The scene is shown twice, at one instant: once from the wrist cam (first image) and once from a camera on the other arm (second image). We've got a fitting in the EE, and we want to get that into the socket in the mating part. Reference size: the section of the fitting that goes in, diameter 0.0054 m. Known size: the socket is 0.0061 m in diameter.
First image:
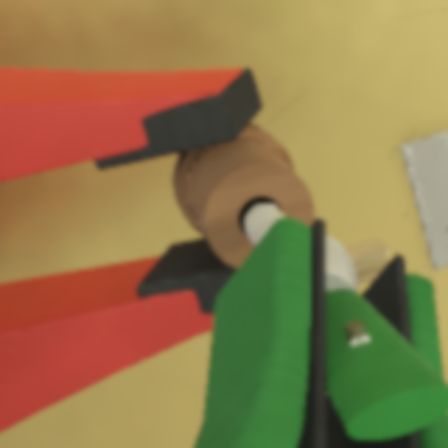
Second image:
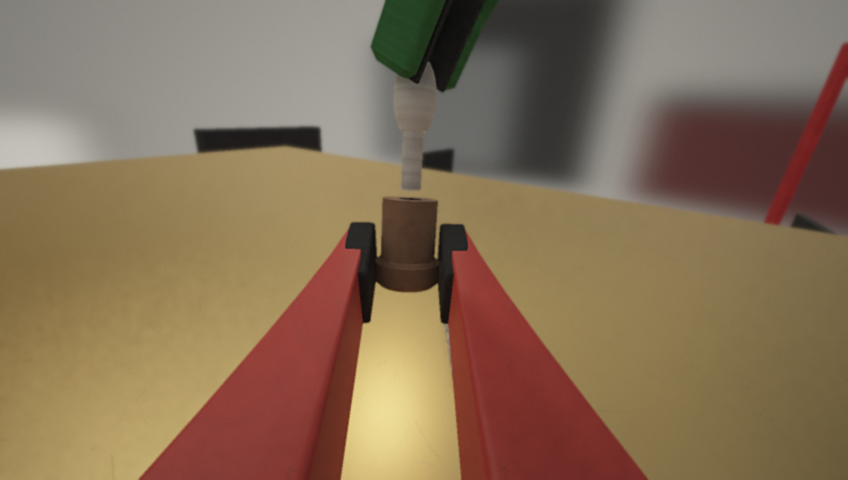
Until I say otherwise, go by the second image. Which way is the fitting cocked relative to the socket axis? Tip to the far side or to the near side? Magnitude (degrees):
0°
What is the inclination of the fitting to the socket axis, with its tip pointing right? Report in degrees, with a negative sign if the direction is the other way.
0
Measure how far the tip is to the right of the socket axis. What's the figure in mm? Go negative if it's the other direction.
0.0
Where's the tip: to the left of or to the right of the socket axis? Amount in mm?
0.0 mm
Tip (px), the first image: (264, 222)
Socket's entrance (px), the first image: (260, 217)
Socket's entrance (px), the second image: (410, 198)
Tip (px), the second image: (410, 189)
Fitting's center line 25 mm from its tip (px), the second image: (415, 91)
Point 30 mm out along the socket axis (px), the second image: (415, 80)
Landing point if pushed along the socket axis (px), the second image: (410, 198)
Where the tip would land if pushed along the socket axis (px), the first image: (260, 217)
